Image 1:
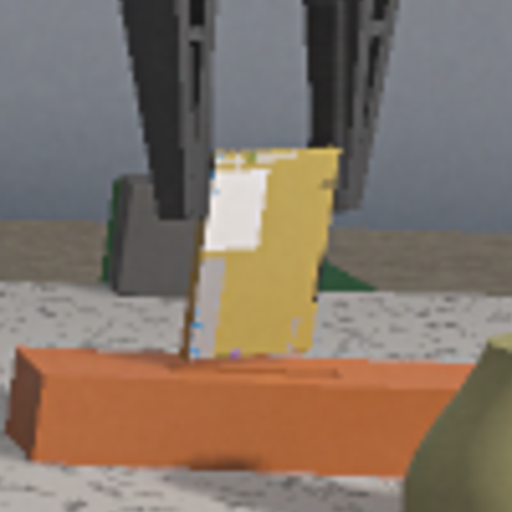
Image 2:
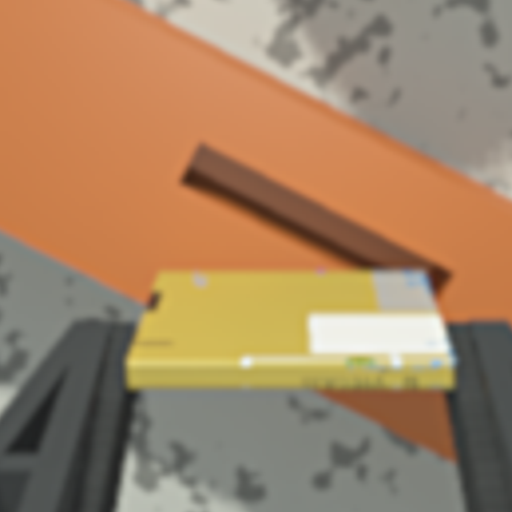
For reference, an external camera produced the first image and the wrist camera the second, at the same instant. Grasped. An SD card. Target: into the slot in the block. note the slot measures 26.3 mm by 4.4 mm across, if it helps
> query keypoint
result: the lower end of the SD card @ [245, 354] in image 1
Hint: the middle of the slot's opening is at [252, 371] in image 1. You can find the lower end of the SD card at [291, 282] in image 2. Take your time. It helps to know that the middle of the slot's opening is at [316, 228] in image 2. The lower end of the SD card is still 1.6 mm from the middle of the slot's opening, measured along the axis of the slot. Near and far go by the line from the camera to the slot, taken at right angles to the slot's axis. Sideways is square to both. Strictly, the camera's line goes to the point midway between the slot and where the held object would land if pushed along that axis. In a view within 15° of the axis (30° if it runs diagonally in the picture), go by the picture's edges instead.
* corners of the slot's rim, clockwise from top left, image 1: [163, 365], [335, 371], [343, 377], [169, 370]
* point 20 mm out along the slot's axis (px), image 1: [271, 243]
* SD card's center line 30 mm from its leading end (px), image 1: [271, 163]
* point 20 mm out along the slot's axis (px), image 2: [320, 270]
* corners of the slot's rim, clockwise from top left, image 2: [199, 141], [454, 272], [432, 314], [177, 183]
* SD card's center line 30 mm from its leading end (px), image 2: [290, 369]
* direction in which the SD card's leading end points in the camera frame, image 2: [0.01, -0.09, 1.00]
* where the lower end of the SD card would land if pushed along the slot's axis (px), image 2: [291, 279]
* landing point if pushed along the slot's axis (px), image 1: [243, 364]

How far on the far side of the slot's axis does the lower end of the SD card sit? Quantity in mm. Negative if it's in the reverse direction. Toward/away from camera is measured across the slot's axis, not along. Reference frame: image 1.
+5.1

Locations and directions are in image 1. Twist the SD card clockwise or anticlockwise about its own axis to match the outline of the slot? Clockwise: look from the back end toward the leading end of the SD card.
clockwise

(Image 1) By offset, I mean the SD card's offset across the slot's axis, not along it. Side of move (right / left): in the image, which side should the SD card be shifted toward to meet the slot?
Right

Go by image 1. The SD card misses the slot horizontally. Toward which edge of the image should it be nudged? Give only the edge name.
right
